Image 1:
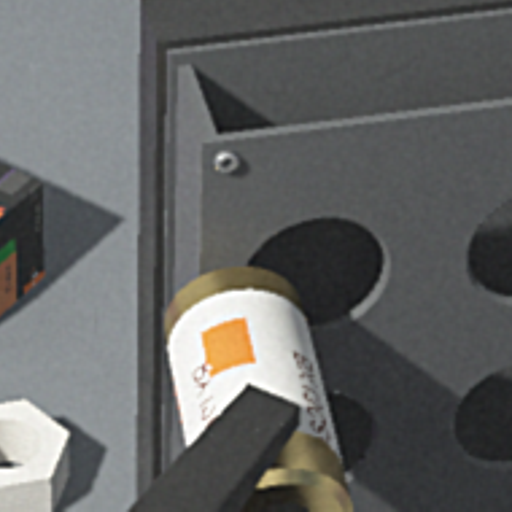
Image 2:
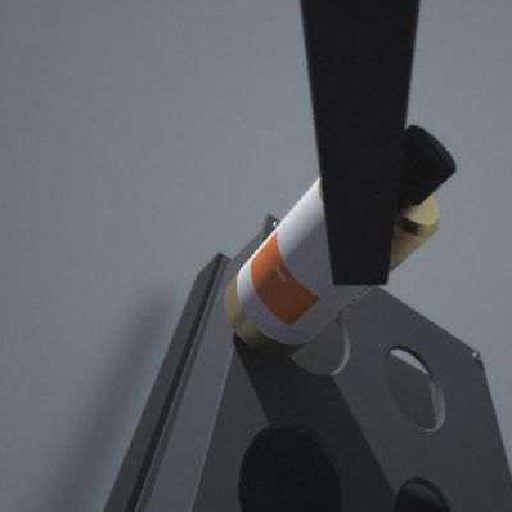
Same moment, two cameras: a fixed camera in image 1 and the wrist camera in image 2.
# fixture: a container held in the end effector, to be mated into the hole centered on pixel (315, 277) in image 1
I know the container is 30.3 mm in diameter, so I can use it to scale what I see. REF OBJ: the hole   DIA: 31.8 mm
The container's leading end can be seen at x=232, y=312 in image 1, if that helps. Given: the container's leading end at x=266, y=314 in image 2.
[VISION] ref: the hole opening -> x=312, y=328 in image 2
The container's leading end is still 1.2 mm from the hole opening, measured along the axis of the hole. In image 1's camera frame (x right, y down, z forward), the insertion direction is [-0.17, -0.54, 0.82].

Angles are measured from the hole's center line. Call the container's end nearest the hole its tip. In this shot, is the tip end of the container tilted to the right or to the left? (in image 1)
It's tilted to the right.
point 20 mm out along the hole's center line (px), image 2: x=351, y=297
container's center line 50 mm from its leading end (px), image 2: x=366, y=214
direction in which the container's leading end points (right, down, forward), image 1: [-0.10, -0.57, 0.82]
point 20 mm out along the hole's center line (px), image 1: x=339, y=339
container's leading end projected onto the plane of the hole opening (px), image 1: x=230, y=308
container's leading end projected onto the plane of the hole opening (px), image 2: x=264, y=316
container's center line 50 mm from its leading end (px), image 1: x=269, y=482

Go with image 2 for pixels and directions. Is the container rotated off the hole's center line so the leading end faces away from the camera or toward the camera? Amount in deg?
away, 4°
